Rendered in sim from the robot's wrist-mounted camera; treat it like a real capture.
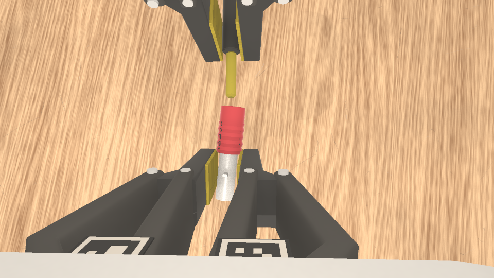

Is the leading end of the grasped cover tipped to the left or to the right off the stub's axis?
right
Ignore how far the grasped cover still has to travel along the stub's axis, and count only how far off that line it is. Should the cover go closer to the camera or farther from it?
Closer
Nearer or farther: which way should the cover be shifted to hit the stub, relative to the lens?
Nearer
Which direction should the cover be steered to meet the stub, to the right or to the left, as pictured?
It should be steered to the left.
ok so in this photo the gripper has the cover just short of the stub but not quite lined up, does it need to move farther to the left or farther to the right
farther to the left
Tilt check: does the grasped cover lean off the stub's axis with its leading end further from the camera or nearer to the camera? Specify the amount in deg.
8° nearer
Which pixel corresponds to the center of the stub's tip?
[230, 97]
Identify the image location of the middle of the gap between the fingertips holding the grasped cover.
[229, 165]
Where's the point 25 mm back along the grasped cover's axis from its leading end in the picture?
[229, 146]
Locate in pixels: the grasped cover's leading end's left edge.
[221, 105]
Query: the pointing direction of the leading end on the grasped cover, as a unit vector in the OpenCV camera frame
[0.10, -0.99, -0.05]
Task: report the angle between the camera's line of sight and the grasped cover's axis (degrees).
86
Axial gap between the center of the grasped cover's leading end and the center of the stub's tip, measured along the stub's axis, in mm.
4.1 mm
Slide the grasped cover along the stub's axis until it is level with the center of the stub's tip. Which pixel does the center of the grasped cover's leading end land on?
[233, 100]
